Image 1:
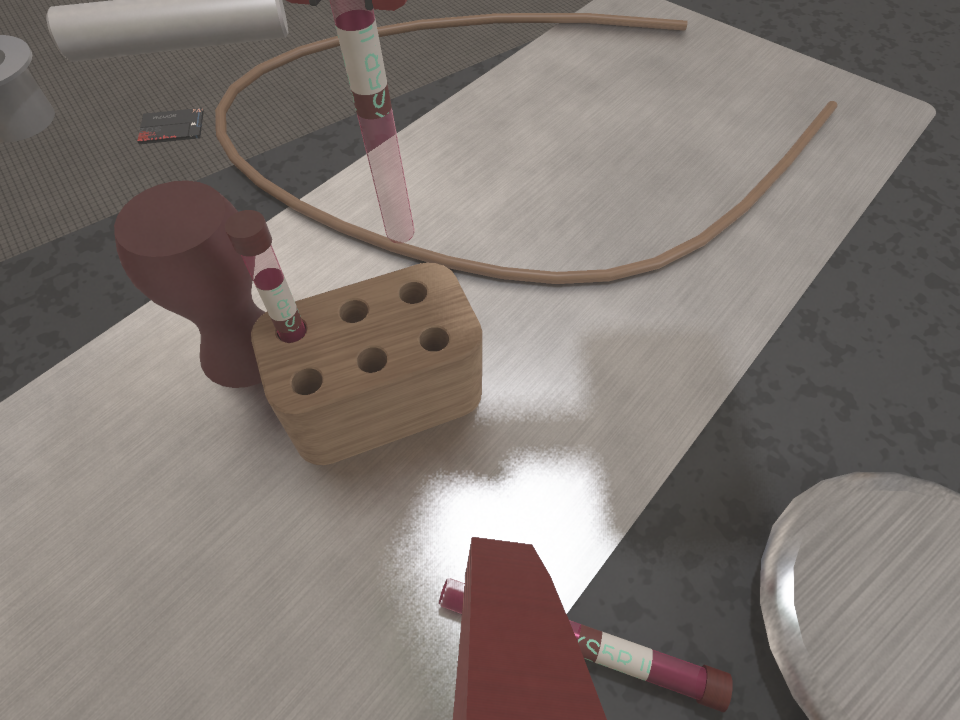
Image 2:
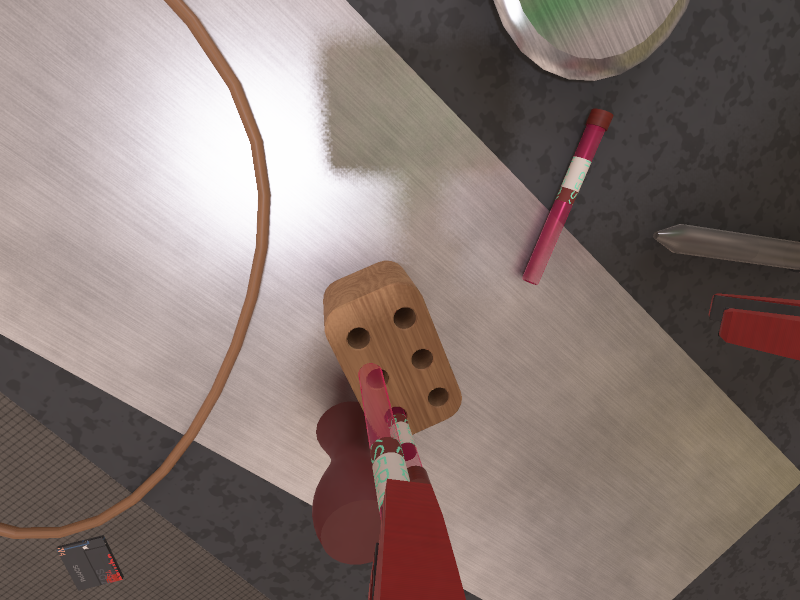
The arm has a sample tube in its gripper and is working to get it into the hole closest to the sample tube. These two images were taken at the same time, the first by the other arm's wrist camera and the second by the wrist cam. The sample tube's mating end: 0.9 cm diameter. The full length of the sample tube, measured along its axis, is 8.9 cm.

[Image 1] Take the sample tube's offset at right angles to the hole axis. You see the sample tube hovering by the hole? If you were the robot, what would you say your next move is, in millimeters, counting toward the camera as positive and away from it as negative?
-1.4 mm
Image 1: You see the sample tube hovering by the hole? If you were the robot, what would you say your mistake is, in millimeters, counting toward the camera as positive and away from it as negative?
+1.4 mm
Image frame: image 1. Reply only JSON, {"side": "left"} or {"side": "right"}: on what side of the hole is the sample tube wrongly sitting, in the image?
{"side": "left"}
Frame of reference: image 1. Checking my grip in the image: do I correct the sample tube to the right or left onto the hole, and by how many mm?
Right, 1.2 mm
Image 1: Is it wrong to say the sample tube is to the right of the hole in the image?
Yes
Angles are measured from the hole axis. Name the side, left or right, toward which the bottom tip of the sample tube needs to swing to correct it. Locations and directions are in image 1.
left
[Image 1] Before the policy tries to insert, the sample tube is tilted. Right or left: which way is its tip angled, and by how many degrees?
Right, 2.6 degrees
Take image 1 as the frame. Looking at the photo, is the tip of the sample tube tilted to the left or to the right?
To the right.
